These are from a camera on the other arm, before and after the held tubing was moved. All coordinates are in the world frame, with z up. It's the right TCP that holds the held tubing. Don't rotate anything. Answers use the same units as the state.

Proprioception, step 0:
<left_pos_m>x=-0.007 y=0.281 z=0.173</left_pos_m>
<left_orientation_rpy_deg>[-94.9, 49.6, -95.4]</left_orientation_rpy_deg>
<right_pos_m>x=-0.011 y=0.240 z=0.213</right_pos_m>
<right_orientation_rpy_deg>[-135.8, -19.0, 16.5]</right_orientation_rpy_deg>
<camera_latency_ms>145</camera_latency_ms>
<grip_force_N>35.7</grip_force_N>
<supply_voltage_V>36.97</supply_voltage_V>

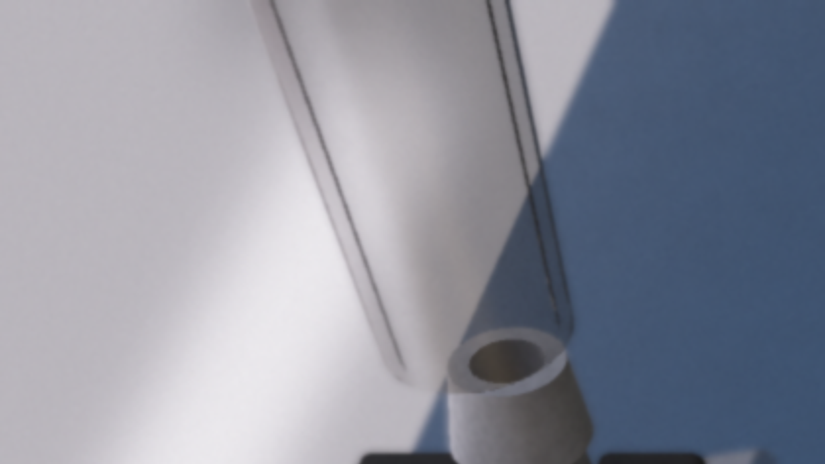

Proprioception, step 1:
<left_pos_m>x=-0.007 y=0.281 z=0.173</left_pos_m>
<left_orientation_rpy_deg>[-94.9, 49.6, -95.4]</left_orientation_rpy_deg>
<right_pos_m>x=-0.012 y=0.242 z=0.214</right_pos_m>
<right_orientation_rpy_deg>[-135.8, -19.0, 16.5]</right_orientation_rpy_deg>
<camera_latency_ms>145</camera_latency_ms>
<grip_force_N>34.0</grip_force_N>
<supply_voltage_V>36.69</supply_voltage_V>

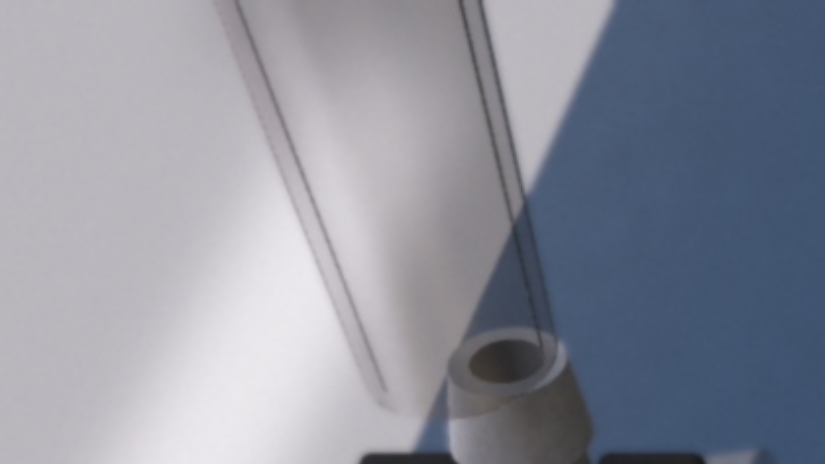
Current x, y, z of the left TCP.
x=-0.007 y=0.281 z=0.173
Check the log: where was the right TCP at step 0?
x=-0.011 y=0.240 z=0.213
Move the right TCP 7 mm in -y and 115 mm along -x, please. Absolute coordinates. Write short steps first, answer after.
Now at x=-0.012 y=0.242 z=0.214
Move by x=-0.115 y=-0.007 z=0.000
x: -0.012 - 0.115 = -0.127
y: 0.242 - 0.007 = 0.235
z: 0.214 + 0.000 = 0.214
Final answer: x=-0.127 y=0.235 z=0.214
